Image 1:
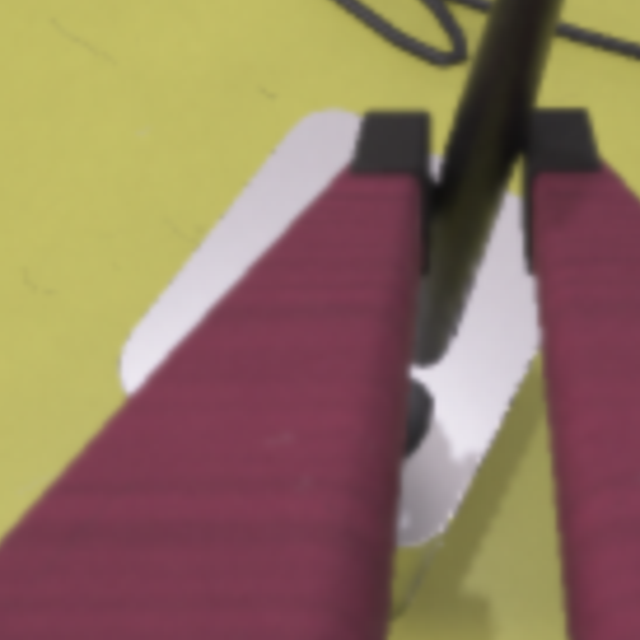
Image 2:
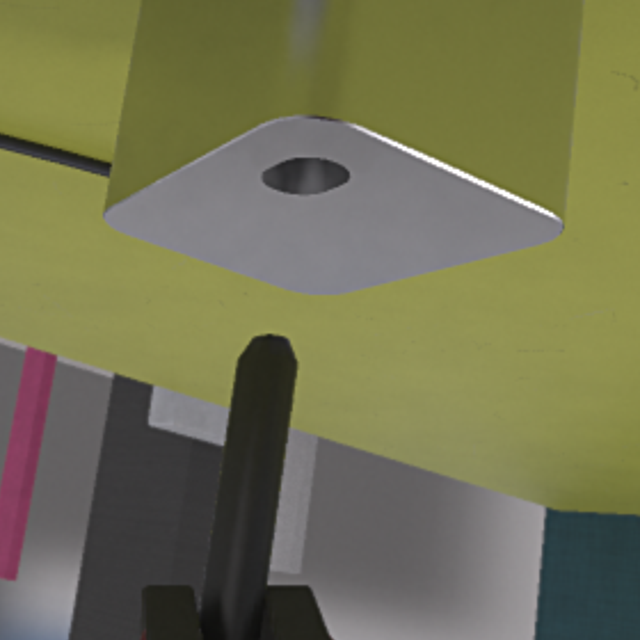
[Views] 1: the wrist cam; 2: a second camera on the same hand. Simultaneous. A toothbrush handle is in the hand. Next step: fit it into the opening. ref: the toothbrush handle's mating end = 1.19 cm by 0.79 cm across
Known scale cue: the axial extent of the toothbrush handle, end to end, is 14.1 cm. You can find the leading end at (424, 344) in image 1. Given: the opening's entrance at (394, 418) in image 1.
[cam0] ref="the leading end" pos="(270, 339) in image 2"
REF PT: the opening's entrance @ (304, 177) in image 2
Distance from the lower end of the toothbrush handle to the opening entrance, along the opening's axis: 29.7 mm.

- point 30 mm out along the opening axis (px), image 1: (413, 346)
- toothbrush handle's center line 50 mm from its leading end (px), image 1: (477, 169)
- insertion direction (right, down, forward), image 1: [-0.16, 0.59, 0.79]
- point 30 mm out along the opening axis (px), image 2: (281, 341)
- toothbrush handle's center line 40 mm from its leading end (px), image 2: (236, 574)
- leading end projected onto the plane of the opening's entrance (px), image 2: (293, 177)
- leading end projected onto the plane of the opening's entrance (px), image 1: (404, 414)
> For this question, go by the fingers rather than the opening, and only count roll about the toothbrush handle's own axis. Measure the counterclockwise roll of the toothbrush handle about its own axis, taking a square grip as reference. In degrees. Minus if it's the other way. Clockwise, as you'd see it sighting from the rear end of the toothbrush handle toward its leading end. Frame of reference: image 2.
-27
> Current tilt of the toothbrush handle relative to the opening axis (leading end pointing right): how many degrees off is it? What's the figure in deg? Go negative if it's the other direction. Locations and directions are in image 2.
0
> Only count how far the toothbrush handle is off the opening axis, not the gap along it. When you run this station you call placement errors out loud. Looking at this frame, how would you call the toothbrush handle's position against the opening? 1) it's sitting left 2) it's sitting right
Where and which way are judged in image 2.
1
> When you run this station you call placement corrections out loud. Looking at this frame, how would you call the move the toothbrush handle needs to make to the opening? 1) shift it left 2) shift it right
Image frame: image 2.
2
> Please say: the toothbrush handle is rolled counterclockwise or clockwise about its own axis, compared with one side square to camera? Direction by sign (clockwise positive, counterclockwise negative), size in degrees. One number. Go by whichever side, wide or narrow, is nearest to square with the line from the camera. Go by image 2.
35
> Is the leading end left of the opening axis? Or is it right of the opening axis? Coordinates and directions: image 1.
right
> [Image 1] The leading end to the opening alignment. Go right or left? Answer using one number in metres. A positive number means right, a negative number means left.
-0.0016
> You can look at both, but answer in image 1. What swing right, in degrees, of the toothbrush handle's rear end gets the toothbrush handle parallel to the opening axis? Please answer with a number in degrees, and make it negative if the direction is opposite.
0
